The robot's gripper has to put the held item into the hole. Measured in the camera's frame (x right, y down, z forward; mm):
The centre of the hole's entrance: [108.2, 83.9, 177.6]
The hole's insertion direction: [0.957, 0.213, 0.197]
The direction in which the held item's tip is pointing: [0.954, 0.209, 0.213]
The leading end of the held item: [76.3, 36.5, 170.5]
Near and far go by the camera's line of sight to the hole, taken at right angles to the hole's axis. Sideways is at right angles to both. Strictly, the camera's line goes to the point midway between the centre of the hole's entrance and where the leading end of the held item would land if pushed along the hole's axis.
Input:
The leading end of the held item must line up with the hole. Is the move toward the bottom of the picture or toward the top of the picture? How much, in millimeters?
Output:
38 mm down
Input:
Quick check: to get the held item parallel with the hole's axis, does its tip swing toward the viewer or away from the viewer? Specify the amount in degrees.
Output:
1 deg toward
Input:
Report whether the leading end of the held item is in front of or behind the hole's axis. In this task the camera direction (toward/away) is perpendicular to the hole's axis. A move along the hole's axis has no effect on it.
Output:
In front
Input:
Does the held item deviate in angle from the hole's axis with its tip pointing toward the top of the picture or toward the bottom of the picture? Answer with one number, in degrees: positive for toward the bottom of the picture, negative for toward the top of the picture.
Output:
0
